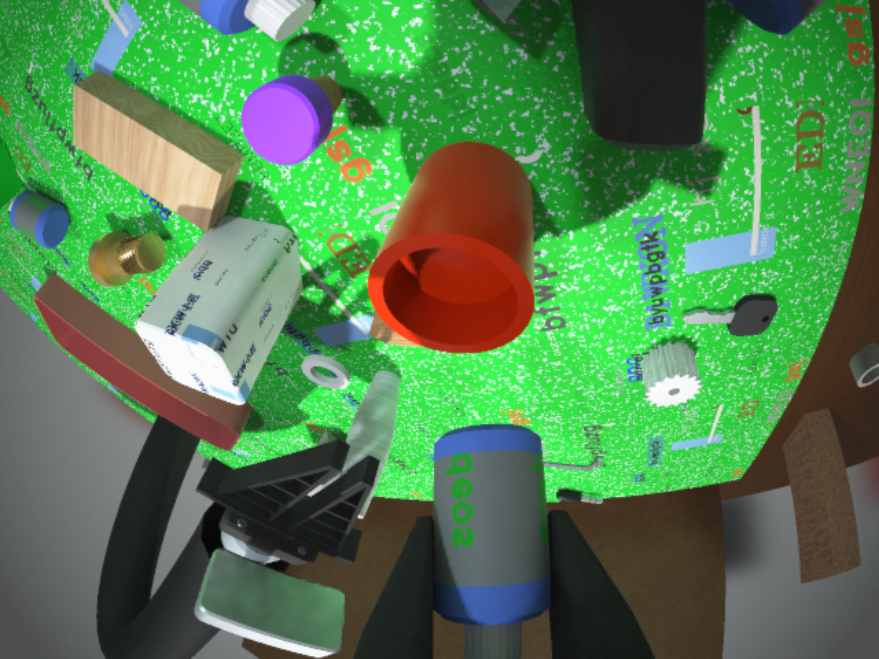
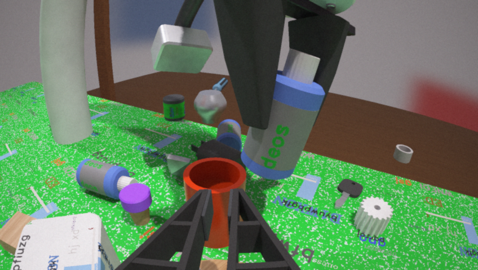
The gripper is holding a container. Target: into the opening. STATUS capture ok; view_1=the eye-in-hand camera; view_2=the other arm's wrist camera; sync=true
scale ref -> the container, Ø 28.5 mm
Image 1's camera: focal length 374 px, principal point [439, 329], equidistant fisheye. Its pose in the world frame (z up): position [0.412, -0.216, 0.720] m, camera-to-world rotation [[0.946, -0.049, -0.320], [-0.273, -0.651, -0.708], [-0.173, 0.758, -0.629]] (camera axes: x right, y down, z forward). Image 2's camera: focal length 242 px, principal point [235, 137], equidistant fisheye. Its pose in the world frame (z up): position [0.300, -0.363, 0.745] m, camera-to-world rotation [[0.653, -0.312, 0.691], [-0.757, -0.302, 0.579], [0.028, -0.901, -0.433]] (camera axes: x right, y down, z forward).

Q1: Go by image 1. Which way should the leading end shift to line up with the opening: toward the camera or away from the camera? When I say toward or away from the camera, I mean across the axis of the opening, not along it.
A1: Toward
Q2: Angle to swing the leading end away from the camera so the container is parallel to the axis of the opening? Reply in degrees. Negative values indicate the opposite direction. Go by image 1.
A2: 8
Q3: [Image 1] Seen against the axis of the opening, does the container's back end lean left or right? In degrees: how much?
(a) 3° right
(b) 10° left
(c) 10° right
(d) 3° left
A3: c
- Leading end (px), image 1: [487, 437]
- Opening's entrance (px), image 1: [449, 302]
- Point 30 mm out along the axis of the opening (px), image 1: [423, 419]
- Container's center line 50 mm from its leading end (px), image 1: [492, 624]
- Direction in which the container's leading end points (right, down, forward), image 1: [0.00, -0.85, 0.53]
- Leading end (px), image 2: [266, 165]
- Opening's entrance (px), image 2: [214, 173]
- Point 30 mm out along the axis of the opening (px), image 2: [214, 129]
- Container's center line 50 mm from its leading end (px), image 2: [298, 73]
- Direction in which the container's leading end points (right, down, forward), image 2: [-0.24, 0.87, 0.44]
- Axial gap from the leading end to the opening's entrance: 18 mm
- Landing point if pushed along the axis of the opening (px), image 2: [263, 192]
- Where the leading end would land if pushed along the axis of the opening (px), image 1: [493, 381]
